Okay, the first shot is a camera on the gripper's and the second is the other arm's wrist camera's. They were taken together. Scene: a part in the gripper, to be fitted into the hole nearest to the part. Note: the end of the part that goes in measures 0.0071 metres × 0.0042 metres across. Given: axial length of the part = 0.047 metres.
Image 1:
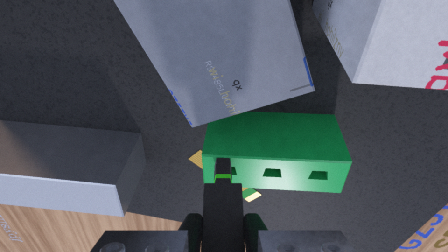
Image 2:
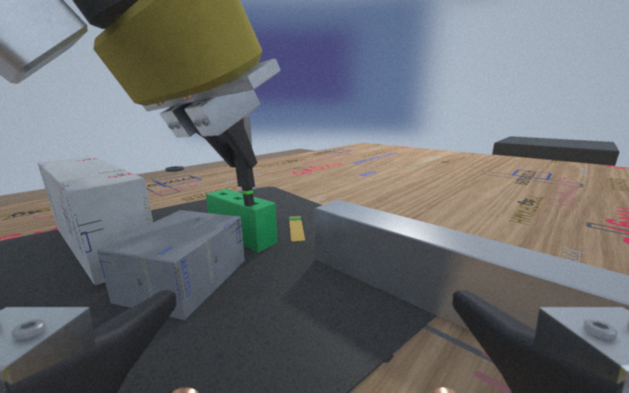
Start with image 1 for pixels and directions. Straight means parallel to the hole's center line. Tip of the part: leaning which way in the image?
Left
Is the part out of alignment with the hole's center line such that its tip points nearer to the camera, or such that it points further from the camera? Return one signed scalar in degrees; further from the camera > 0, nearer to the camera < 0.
1
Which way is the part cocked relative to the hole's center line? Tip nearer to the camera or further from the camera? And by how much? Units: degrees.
1° further
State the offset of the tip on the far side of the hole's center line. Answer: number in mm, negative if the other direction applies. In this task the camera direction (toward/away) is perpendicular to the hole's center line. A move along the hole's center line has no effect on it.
-5
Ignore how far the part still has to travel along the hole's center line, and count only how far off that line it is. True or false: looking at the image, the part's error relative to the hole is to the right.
False
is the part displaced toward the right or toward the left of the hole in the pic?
toward the left
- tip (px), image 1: (223,161)
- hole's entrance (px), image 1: (227,170)
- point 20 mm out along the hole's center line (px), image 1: (223,210)
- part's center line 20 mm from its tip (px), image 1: (223,201)
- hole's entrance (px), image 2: (253,203)
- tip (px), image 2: (249,205)
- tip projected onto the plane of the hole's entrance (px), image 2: (249,205)
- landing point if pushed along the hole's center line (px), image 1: (223,160)
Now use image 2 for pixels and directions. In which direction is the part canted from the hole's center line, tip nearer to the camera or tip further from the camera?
nearer
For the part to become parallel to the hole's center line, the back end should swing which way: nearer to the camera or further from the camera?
nearer
